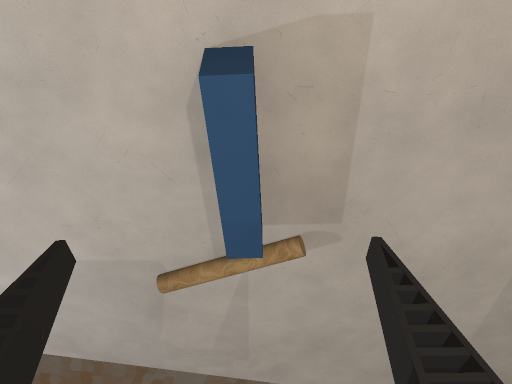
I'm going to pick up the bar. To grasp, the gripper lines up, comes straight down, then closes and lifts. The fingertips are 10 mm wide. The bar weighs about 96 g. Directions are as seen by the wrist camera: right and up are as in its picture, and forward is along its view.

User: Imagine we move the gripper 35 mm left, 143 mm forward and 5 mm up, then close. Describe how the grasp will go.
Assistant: A finger hits the bar on the way in.

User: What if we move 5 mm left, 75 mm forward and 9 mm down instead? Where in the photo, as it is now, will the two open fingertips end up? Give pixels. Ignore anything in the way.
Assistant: (132, 245) and (315, 243)
